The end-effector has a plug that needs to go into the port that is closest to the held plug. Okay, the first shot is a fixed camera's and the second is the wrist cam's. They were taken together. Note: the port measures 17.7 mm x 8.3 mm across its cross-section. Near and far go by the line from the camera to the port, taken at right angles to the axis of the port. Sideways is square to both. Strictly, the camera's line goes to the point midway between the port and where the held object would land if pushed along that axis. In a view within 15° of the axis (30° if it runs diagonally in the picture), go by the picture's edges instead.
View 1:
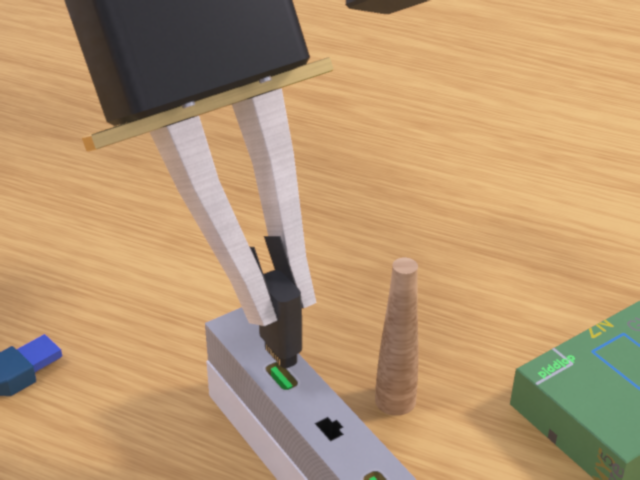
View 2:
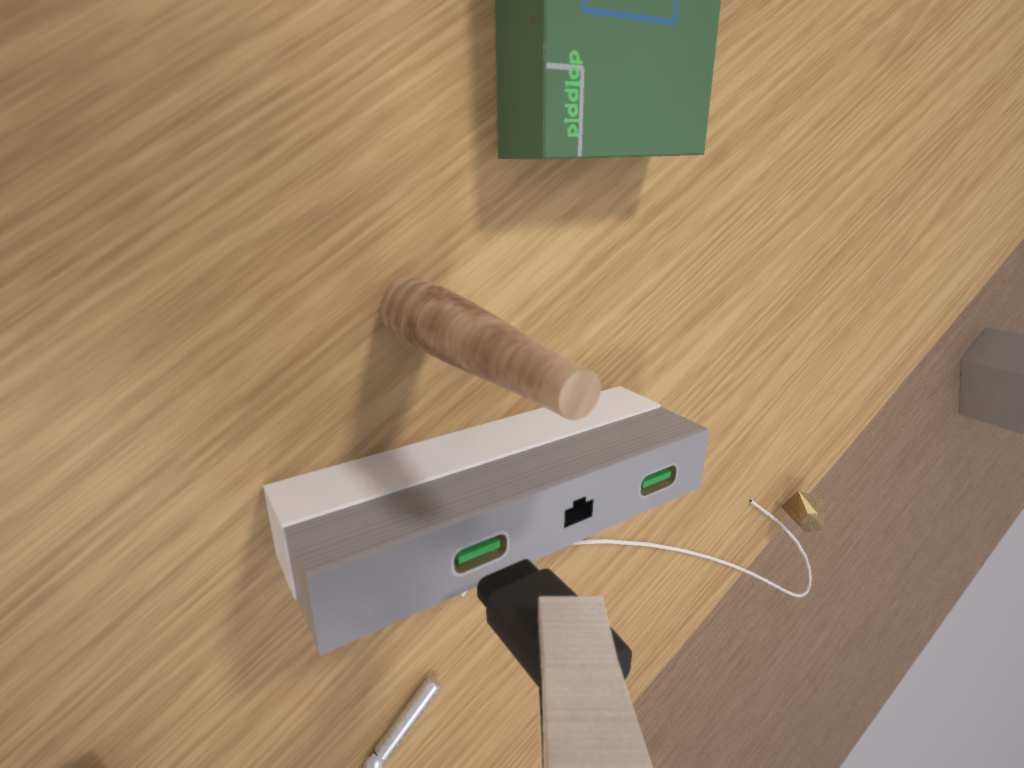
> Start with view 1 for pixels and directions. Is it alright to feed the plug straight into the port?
Yes. It's lined up and straight, so push it straight in.
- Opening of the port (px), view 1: (281, 375)
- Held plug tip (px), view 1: (281, 354)
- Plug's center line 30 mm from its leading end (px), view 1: (279, 302)
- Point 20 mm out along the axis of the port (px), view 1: (280, 342)
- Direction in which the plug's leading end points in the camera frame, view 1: [-0.01, 0.78, 0.62]
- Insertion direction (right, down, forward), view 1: [-0.01, 0.78, 0.62]
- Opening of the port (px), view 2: (481, 553)
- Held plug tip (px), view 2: (504, 578)
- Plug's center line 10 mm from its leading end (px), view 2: (524, 601)
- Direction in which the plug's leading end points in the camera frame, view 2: [-0.54, -0.32, 0.78]
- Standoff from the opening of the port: 12.6 mm
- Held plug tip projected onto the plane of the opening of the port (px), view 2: (480, 553)
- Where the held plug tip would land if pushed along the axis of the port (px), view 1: (281, 375)
